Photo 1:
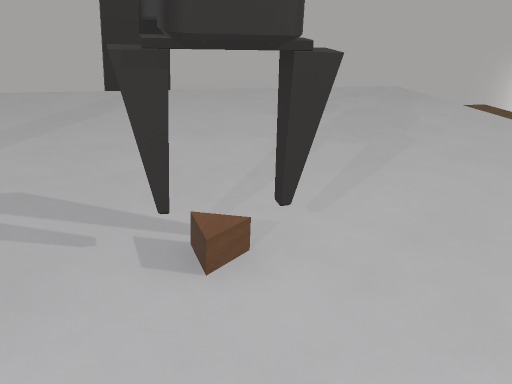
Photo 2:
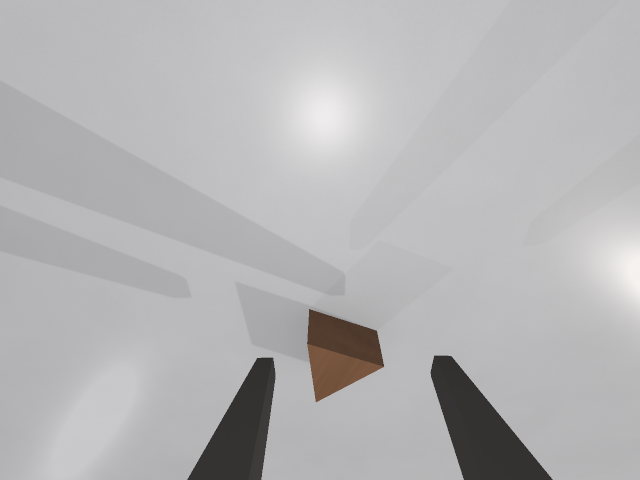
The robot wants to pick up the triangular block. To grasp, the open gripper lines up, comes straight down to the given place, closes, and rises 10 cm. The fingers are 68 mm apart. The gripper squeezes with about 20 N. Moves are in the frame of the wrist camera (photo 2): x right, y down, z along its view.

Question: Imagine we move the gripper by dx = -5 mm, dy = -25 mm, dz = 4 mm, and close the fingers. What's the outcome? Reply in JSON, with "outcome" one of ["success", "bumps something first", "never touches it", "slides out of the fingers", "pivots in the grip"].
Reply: {"outcome": "never touches it"}
